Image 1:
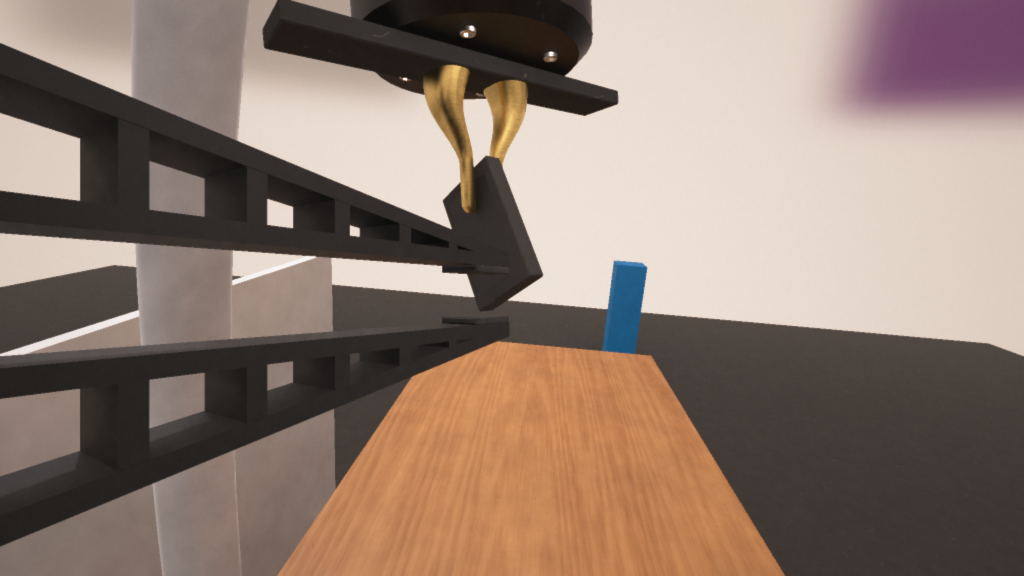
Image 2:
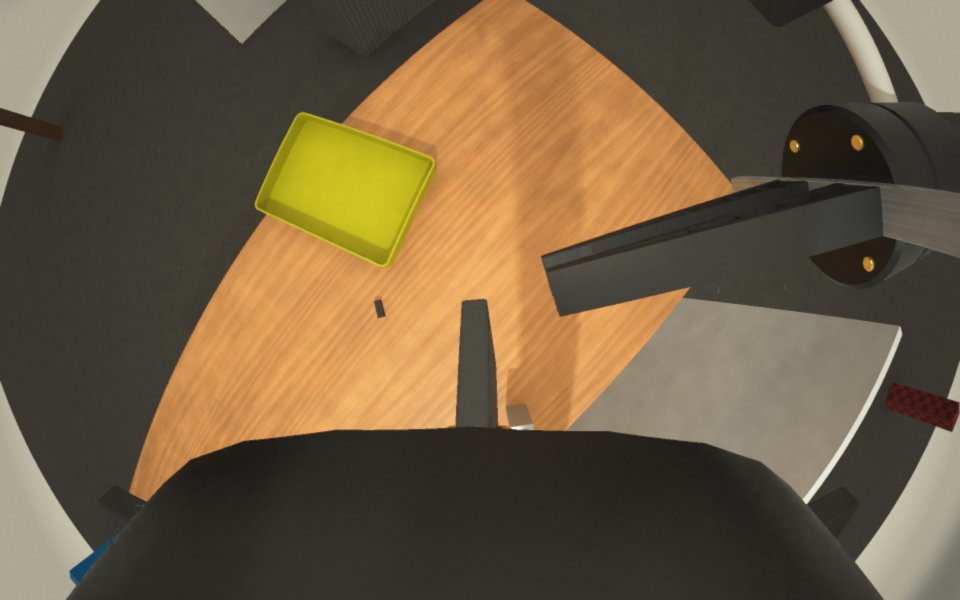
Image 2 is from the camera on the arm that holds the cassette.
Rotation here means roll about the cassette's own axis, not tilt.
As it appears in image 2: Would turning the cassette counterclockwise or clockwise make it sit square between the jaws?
Clockwise
